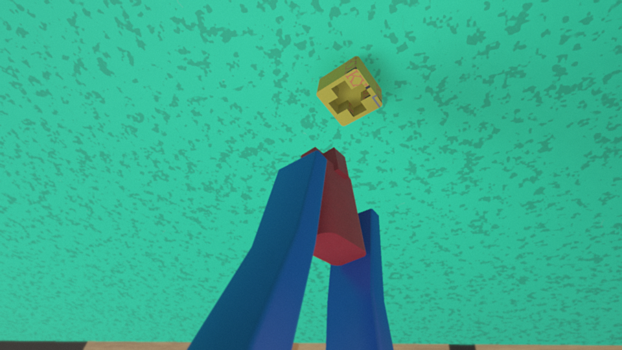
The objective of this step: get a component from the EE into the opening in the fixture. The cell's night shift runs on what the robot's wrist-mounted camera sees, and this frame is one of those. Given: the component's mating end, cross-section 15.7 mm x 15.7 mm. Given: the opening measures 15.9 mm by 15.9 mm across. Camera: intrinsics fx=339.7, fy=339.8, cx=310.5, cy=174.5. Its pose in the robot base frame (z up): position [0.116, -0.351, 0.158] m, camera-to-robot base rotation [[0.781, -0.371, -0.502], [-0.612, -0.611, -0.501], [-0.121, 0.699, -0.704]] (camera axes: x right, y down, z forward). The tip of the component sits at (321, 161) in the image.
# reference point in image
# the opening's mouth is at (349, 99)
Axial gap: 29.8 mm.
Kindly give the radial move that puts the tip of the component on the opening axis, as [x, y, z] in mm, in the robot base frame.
[10.6, 0.7, 0.0]
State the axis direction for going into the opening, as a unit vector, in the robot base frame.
[0.00, 0.00, -1.00]
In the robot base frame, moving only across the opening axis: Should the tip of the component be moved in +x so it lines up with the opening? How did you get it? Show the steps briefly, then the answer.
Move right ≈ 7.7 mm, along [0.76, -0.65, 0.00]
Move away from the camera ≈ -7.4 mm, along [-0.65, -0.76, 0.00]
x: 7.7 × 0.76 + -7.4 × -0.65 = 10.7 mm
Answer: Yes
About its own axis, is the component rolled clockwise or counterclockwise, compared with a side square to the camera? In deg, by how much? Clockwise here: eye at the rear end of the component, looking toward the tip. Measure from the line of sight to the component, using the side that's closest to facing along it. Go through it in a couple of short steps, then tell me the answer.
Across its tip, its midline runs from (305, 170) to (338, 151)
Square to the camera, that would run from (300, 164) to (342, 158)
So it's rolled about 32° counterclockwise
Answer: Counterclockwise, 32 deg
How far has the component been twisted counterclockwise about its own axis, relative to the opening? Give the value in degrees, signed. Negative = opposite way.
0
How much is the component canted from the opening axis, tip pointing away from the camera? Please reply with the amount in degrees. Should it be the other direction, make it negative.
-6
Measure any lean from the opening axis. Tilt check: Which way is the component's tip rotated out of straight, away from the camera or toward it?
The tip is rotated 6° toward the camera.
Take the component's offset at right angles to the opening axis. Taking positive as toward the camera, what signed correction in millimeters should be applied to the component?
+7.4 mm
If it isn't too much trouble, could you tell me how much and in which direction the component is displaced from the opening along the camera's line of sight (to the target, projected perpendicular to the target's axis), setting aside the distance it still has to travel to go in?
7.4 mm away from the camera
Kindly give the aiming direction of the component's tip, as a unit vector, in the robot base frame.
[-0.10, 0.21, -0.97]
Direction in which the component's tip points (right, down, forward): [-0.09, -0.77, 0.63]
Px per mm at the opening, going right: 2.5
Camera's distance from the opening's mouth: 13.9 cm
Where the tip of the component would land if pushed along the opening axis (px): (328, 113)
